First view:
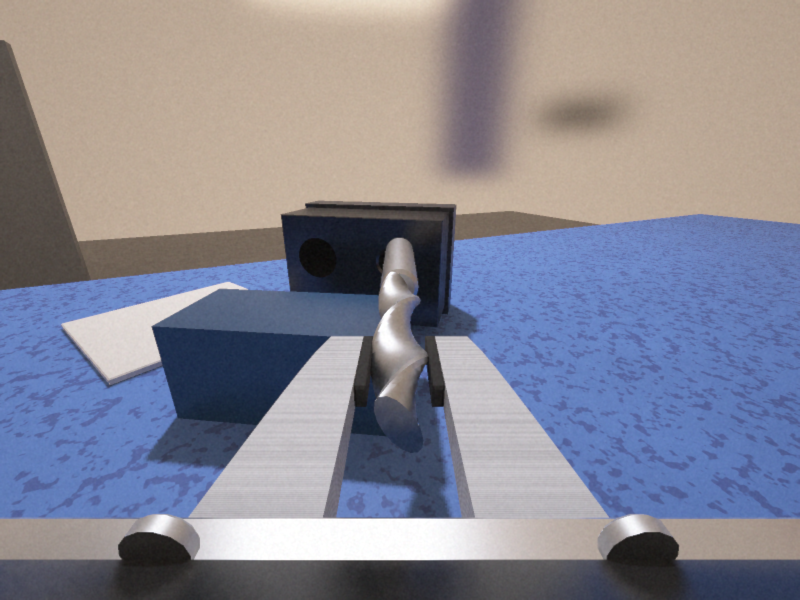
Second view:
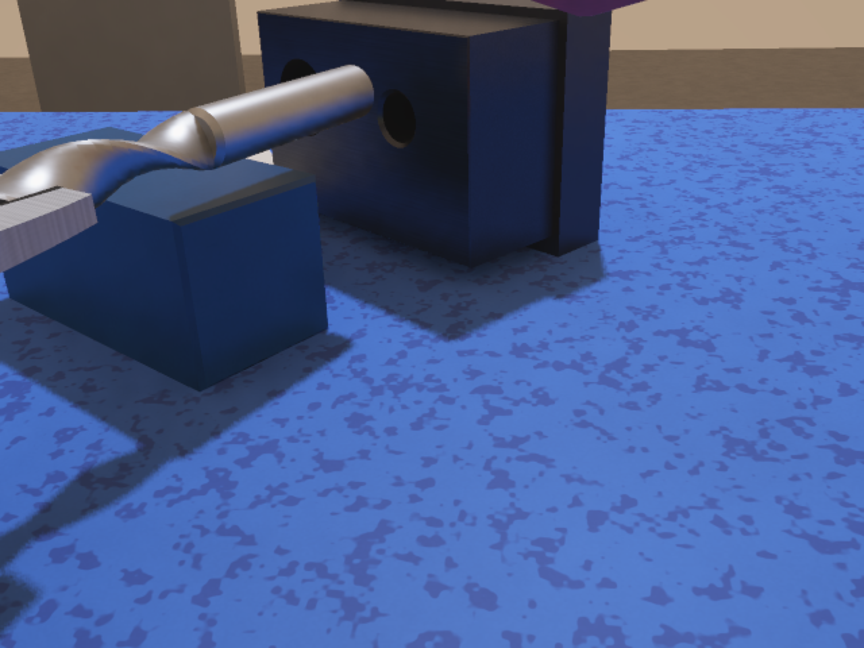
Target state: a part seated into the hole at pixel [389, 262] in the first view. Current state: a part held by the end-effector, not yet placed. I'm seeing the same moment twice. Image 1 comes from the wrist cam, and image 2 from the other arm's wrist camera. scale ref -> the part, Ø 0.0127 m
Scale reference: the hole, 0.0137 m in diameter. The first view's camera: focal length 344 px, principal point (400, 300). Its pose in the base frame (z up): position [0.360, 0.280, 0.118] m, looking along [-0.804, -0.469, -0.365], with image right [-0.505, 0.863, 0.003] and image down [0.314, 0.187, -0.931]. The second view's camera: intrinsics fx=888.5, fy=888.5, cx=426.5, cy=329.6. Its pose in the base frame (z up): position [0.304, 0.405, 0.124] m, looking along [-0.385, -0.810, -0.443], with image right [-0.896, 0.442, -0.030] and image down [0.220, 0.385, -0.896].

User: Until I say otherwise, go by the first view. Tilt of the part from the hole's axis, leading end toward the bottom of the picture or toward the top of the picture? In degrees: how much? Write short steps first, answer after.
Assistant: Leading end at (399, 250)
50 mm back along its center line: (399, 286)
If it were straight, that would be at (365, 283)
The difference has a component of 1.1 px toward the bottom of the picture
At about 2.81 px/mm, that's 1.1 / 2.81 = 0.4 mm
Its tail end leans asin(0.4 / 50) = 0° that way
Answer: 0 degrees

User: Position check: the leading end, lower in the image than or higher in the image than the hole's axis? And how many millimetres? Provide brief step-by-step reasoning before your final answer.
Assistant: Leading end at (399, 250), hole at (389, 262)
Gap along the axis ≈ 21.5 mm
Pushed straight in, it lands at (408, 241)
Its miss has a component of 22.2 px toward the top of the picture
Scale that way ≈ 1.83 px/mm
Offset = 22.2 / 1.83 = 12.1 mm
Answer: 12.1 mm higher

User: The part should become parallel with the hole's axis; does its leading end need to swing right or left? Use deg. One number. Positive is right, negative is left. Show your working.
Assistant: Leading end at (399, 250)
50 mm back along its center line: (399, 286)
If it were straight, that would be at (365, 283)
The difference has a component of 32.7 px right
At about 2.86 px/mm, that's 32.7 / 2.86 = 11.4 mm
Its tail end leans asin(11.4 / 50) = 13° that way, so its leading end points left
Answer: +13
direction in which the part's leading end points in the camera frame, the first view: [0.00, -0.37, 0.93]
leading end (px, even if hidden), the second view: (356, 90)
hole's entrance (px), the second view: (395, 118)
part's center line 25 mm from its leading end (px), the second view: (288, 112)
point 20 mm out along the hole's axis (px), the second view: (338, 132)
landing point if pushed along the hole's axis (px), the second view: (420, 77)

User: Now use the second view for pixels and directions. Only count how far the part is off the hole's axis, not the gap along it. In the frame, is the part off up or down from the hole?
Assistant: up

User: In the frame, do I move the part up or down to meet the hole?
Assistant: down
